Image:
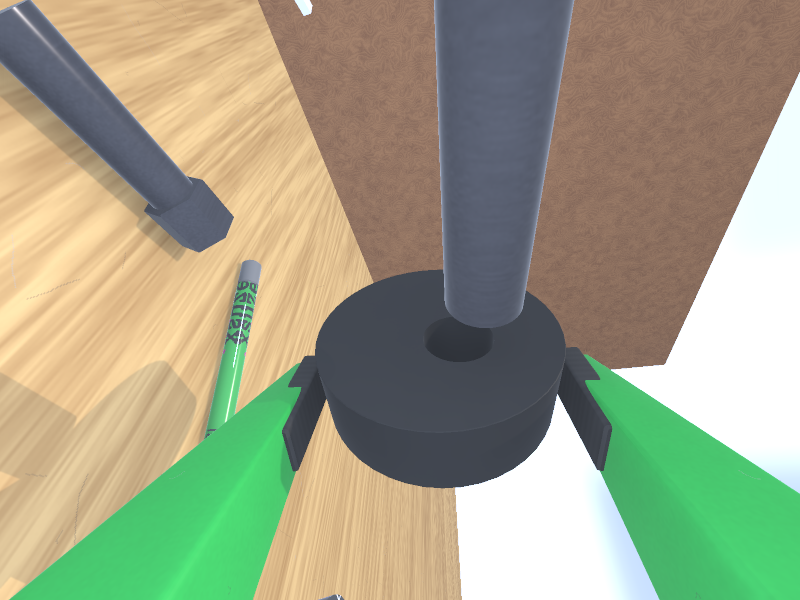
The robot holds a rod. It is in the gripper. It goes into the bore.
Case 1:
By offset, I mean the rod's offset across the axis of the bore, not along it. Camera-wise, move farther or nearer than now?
Farther
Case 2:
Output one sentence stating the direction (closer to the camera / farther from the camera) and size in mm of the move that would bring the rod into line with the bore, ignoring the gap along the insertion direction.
Move it 1.8 mm farther from the camera.
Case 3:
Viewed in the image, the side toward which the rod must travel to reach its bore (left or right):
Left
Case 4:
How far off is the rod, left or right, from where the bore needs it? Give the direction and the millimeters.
5.2 mm right
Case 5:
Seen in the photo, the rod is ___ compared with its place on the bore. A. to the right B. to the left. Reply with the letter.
A
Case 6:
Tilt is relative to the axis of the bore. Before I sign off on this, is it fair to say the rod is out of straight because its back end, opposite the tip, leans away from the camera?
No
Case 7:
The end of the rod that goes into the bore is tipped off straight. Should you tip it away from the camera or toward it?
toward
